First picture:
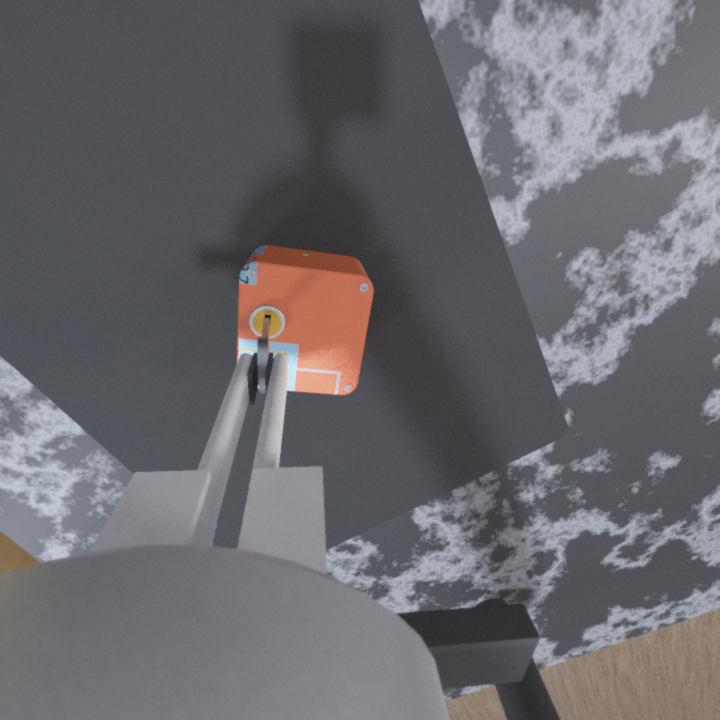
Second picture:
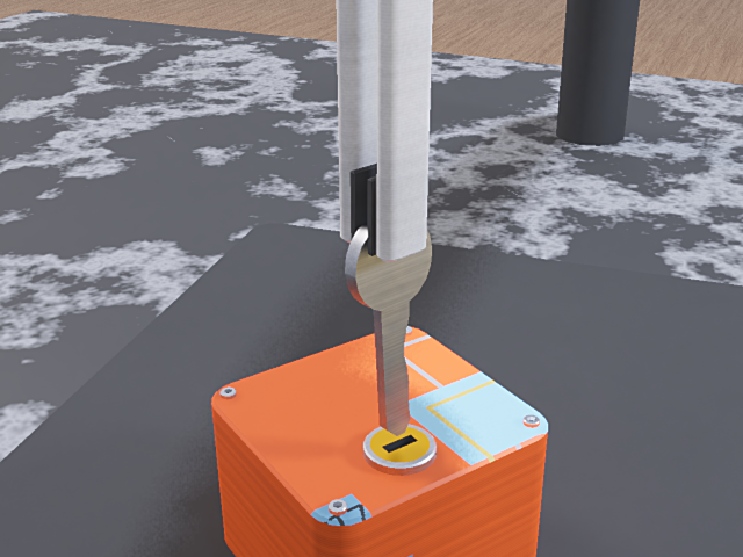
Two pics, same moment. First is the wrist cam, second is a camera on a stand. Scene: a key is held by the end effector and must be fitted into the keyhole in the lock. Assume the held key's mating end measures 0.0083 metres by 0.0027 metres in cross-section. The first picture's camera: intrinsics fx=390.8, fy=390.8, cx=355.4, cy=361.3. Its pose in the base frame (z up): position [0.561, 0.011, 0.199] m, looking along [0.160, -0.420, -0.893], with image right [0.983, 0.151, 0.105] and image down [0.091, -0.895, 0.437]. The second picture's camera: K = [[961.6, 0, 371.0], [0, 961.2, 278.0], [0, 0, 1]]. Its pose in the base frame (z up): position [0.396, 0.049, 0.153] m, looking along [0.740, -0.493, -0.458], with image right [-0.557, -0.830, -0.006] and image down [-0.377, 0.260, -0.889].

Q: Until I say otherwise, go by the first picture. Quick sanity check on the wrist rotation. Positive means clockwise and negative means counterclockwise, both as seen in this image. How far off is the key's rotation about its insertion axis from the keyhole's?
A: -5.9°
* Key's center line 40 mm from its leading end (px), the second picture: (390, 277)
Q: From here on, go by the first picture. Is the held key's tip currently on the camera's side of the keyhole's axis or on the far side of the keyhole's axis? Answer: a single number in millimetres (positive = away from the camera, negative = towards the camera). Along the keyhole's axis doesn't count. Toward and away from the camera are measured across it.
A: -0.8
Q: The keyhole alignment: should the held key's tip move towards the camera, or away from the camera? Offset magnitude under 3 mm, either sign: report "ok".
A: ok
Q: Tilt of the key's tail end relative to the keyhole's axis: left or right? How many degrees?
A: Right, 4.4°
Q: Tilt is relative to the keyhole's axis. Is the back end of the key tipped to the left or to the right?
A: right
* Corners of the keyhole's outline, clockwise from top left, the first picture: (264, 314), (270, 315), (269, 331), (263, 330)
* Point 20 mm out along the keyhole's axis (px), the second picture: (400, 373)
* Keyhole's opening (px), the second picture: (399, 443)
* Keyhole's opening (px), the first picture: (267, 323)
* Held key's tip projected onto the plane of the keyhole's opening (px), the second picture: (397, 444)
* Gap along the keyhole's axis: 3.7 mm
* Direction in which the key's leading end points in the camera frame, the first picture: [-0.18, -0.44, 0.88]
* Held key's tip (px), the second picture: (397, 432)
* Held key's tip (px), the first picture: (266, 324)
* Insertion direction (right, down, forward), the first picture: [-0.10, -0.44, 0.89]
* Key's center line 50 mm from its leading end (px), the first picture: (264, 372)
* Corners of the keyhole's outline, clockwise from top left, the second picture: (381, 446), (410, 434), (418, 440), (388, 453)
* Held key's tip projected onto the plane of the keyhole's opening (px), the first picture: (267, 321)
